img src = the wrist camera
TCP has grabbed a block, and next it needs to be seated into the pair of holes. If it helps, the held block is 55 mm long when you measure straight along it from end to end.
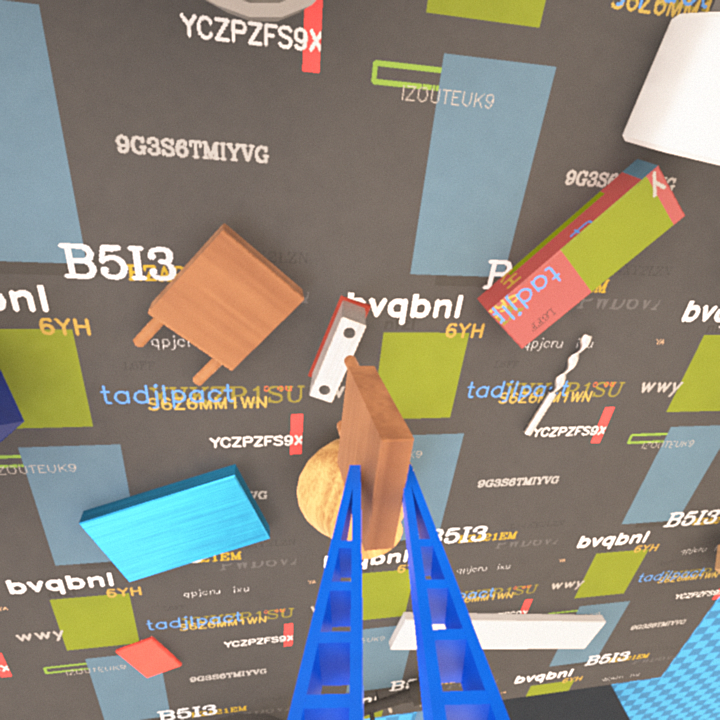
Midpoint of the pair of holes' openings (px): (336, 362)
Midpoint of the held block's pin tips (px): (345, 392)
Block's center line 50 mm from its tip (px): (383, 486)
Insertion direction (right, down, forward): [-0.02, -0.48, 0.88]
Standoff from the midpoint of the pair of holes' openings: 15 mm
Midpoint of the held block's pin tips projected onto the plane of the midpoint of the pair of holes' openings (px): (346, 372)

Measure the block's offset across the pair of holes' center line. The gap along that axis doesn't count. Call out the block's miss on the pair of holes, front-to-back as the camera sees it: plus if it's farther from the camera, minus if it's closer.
+4 mm

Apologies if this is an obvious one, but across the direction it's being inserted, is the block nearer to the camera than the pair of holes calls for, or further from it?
further

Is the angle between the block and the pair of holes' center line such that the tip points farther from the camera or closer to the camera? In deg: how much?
Farther, 2°

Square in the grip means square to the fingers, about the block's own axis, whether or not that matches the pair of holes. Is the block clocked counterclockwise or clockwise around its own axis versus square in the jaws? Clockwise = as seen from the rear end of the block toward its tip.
Clockwise

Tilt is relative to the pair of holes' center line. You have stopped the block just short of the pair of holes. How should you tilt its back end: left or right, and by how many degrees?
Left, 13°

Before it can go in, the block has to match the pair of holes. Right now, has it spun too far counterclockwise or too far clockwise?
counterclockwise

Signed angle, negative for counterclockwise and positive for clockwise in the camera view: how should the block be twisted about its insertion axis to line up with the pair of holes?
15°
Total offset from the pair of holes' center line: 6 mm
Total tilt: 13°
